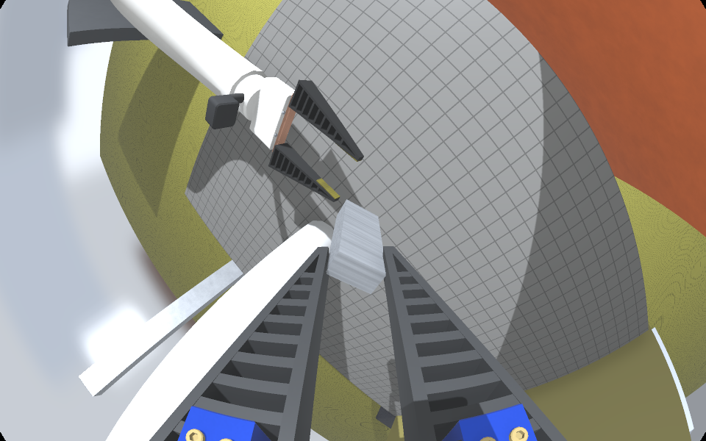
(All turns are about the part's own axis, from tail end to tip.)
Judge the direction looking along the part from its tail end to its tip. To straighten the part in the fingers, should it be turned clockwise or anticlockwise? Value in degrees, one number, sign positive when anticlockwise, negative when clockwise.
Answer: 30

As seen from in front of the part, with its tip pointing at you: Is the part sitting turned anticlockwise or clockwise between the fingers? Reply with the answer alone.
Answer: Anticlockwise
